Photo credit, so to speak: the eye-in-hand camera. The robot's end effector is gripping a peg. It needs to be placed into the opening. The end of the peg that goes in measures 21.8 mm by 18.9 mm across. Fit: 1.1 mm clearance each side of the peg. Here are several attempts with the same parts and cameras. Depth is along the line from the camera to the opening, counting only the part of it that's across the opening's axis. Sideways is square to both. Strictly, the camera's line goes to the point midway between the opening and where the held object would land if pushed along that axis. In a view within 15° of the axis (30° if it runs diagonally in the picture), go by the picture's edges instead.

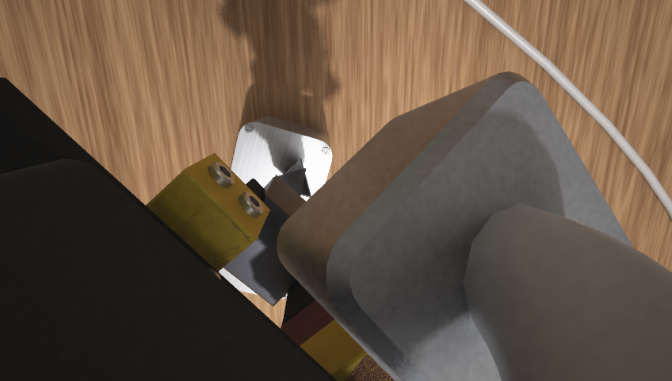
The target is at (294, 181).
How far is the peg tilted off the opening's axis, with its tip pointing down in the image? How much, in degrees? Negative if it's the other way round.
0
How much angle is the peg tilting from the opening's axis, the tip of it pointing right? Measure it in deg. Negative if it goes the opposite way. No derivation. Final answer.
0
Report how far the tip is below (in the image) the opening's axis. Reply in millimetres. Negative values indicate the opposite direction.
-3
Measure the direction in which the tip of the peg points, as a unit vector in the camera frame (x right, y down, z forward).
[-0.04, -0.27, 0.96]

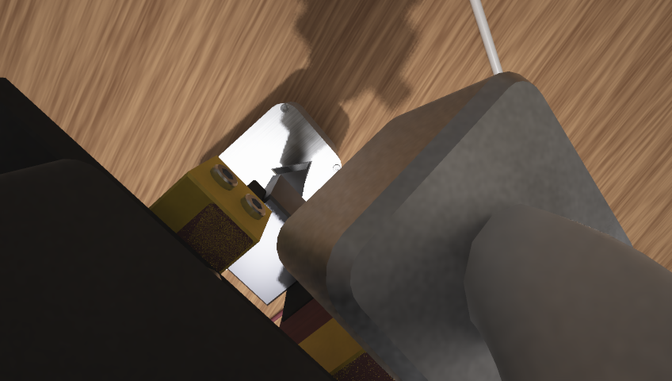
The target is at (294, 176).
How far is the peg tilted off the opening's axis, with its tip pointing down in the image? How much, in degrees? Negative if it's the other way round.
0
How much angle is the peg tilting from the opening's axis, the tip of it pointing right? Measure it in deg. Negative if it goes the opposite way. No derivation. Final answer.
0
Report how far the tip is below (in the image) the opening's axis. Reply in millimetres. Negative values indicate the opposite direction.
0
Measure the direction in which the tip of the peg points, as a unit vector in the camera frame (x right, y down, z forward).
[-0.04, -0.27, 0.96]

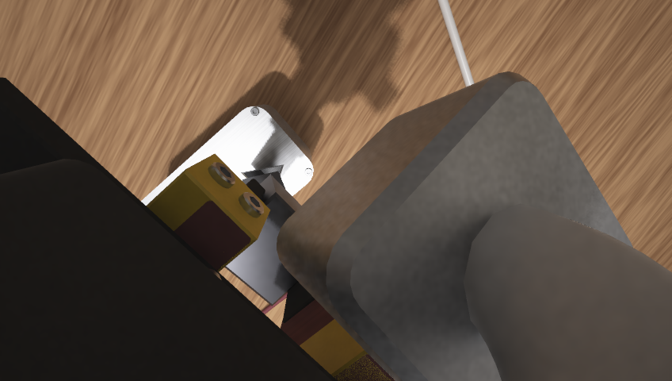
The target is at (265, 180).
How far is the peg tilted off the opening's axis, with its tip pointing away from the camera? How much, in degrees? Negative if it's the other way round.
+4
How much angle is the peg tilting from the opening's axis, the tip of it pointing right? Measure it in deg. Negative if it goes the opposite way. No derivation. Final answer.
-7
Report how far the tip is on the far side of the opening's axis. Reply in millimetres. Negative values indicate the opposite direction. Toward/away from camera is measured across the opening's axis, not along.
-1
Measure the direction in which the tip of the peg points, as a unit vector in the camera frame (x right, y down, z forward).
[-0.24, -0.25, 0.94]

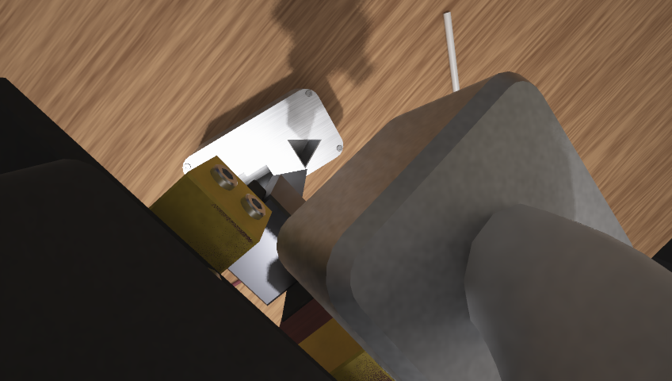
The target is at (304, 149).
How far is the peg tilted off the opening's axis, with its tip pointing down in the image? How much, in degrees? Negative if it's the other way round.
+1
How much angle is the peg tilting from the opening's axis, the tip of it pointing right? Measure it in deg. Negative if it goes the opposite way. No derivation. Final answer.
+10
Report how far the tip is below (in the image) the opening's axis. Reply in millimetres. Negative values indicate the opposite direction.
+8
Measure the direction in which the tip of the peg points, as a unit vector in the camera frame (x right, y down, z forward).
[-0.04, -0.27, 0.96]

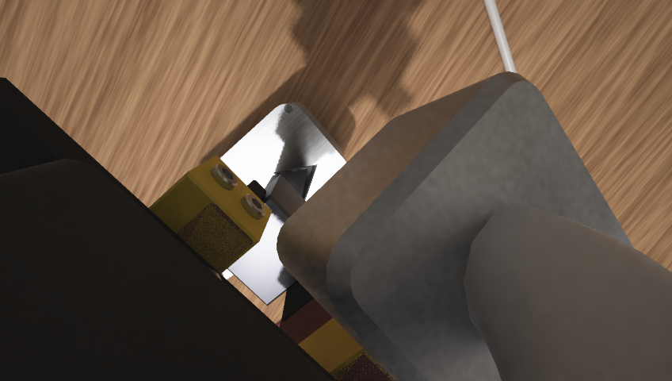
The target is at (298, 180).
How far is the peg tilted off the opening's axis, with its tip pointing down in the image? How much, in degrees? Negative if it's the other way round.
0
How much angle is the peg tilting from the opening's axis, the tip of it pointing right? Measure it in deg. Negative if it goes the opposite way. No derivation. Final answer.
0
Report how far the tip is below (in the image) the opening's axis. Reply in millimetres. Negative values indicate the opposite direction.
0
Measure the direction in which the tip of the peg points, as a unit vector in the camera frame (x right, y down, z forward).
[-0.04, -0.27, 0.96]
